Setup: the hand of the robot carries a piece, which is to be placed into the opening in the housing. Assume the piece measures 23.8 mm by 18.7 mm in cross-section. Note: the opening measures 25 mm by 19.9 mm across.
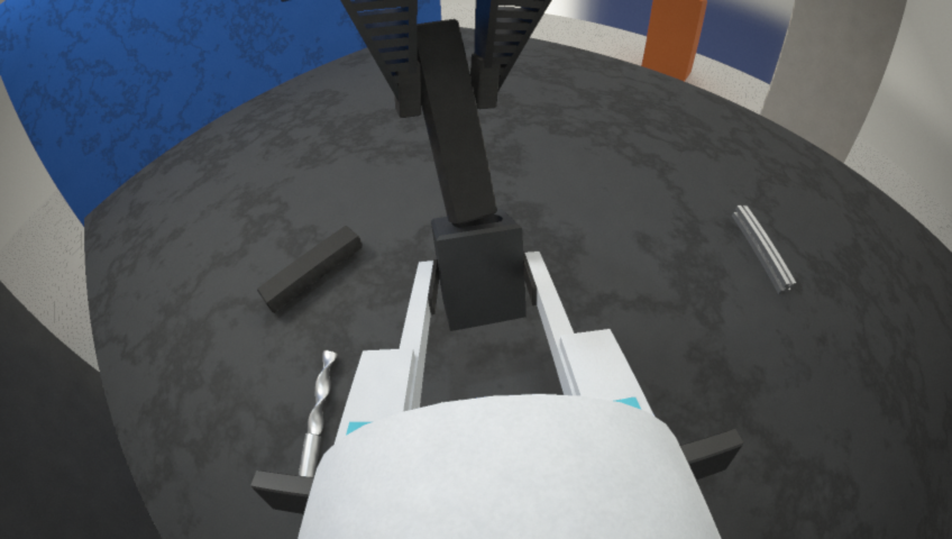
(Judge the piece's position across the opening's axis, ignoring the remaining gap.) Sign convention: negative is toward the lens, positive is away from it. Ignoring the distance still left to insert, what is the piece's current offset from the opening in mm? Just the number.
-5
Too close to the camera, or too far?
Too close.
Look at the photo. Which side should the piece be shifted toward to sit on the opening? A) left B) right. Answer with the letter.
B
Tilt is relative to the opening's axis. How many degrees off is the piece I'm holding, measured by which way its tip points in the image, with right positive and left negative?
5.9°
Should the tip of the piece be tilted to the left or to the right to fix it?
The tip should be tilted to the left.
